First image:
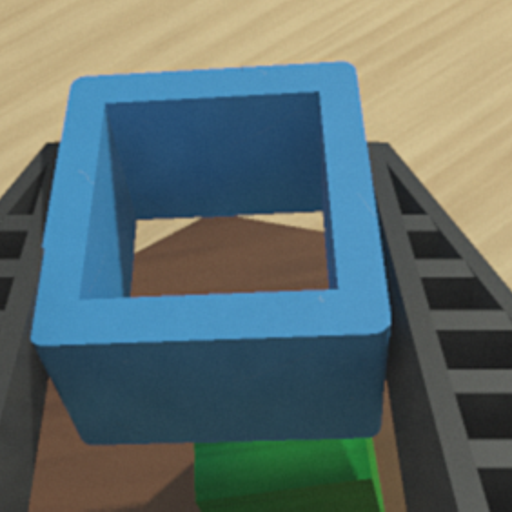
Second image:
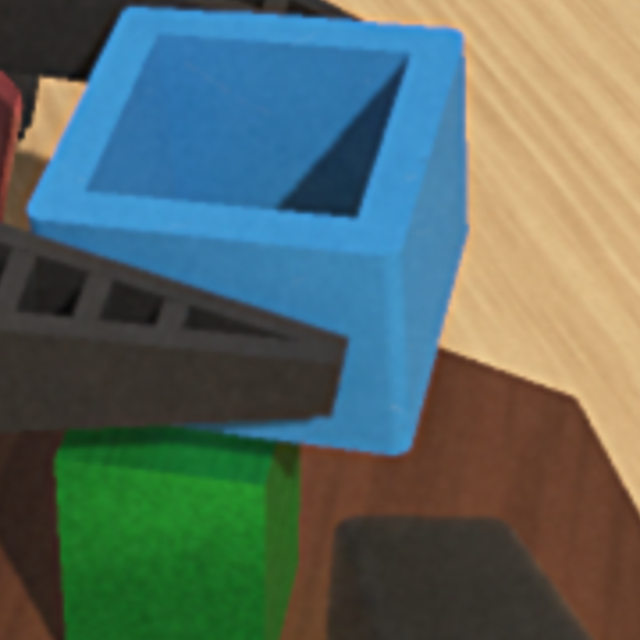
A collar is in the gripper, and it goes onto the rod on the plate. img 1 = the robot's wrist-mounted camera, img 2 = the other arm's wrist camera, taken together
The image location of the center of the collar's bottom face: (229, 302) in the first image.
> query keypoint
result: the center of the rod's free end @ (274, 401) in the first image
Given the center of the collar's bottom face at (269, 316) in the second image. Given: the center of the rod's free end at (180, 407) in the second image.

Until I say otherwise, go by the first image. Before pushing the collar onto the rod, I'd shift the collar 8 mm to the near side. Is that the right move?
No. Swing the collar's top 6° left and 4° to the far side, pivoting on its lower end. Turn it 3° counterclockwise, as seen from its top. Then make that move, and guide it straight on.
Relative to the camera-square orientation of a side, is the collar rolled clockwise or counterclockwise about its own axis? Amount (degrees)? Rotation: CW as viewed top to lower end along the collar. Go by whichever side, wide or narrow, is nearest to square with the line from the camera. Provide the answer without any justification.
9° clockwise
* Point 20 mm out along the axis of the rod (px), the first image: (236, 302)
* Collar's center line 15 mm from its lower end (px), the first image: (215, 222)
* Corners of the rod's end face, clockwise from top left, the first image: (191, 337), (345, 313), (372, 477), (194, 501)
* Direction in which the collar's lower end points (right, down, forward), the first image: [0.09, 0.71, 0.69]
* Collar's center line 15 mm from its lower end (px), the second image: (256, 177)
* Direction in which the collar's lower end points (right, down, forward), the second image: [0.14, 0.79, 0.60]
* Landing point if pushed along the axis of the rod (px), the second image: (269, 398)
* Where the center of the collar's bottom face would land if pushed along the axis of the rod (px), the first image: (244, 342)
